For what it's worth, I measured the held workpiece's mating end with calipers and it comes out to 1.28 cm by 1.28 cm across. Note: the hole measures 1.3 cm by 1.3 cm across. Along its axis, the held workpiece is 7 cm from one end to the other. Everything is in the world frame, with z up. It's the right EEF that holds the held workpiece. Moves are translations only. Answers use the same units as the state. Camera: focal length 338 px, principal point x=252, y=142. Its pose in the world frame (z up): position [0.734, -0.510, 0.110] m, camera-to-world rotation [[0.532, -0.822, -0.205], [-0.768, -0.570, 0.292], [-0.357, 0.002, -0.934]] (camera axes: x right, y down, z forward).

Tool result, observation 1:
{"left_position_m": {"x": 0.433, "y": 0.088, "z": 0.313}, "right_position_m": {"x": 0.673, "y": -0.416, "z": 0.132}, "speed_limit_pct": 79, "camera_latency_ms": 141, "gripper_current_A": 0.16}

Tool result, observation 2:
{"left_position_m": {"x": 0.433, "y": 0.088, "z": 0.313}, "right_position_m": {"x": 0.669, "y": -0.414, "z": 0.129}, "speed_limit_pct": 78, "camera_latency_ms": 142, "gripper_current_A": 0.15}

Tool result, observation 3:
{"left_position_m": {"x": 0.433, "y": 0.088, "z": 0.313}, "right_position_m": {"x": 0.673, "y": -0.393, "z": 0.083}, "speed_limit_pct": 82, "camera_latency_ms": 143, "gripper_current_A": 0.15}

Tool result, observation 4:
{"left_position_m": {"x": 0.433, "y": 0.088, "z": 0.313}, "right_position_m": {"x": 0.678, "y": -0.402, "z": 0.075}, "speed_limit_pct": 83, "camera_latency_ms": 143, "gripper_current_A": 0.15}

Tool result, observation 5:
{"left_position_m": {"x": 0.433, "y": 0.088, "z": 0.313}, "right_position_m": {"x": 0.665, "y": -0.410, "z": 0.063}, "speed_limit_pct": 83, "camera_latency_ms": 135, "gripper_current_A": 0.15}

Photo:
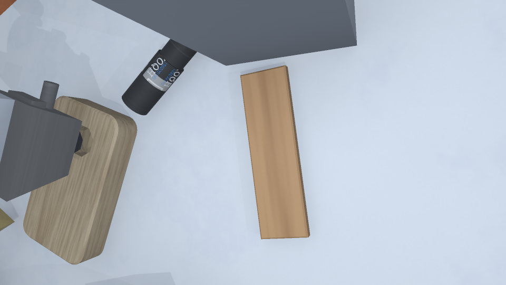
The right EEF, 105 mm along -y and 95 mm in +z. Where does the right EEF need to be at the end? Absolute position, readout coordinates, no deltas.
{"x": 0.665, "y": -0.515, "z": 0.158}

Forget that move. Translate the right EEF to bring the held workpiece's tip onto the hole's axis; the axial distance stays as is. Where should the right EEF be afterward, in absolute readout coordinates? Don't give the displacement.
{"x": 0.665, "y": -0.410, "z": 0.063}
